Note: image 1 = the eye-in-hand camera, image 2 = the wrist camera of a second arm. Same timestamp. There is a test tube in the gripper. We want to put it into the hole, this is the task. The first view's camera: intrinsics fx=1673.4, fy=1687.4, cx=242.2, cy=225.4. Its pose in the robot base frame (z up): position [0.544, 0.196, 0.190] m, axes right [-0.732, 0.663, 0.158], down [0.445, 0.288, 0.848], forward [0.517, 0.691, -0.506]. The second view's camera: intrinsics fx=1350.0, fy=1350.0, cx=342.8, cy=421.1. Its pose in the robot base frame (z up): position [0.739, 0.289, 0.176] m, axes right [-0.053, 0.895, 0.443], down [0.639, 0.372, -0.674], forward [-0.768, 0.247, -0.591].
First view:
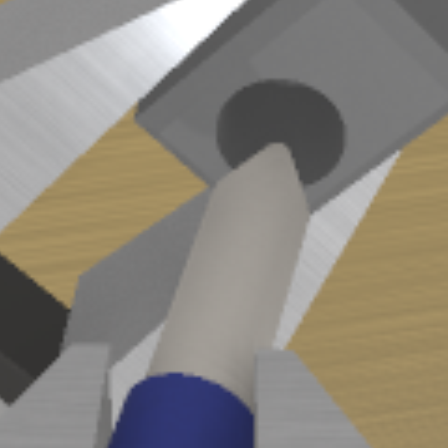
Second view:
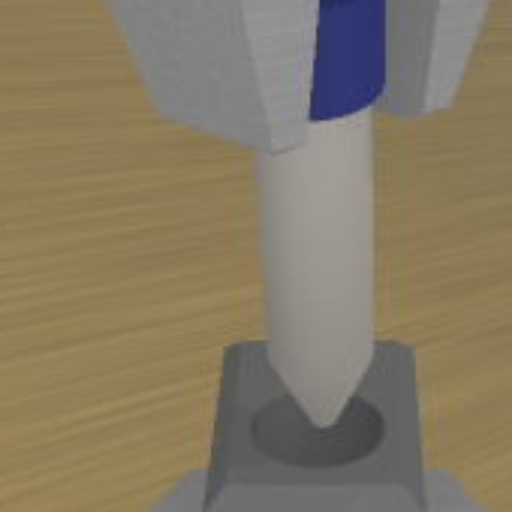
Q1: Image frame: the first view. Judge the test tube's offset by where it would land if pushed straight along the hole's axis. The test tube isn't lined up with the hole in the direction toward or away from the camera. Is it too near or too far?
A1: Too far

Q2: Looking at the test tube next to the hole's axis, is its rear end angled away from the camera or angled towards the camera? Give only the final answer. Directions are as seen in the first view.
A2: away

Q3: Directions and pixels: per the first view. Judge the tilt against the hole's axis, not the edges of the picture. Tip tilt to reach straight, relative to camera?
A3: 6° away from the camera.

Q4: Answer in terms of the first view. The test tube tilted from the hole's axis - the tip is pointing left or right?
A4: right

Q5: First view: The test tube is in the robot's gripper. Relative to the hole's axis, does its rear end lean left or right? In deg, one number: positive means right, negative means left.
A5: -6

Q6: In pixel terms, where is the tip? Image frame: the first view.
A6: (278, 152)

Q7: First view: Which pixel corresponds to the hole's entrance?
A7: (280, 135)

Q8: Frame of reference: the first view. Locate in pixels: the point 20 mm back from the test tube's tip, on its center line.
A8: (237, 278)

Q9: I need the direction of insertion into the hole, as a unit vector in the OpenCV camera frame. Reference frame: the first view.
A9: [0.10, -0.59, 0.80]

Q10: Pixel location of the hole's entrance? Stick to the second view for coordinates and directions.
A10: (317, 427)

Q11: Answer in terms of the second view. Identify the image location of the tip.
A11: (323, 418)

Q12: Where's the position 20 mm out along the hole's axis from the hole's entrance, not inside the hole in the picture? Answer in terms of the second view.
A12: (315, 258)

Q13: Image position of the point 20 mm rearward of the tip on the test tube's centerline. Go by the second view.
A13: (317, 264)

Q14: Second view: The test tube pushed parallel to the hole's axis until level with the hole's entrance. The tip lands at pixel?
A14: (323, 431)

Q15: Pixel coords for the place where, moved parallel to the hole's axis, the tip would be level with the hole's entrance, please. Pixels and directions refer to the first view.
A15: (279, 143)
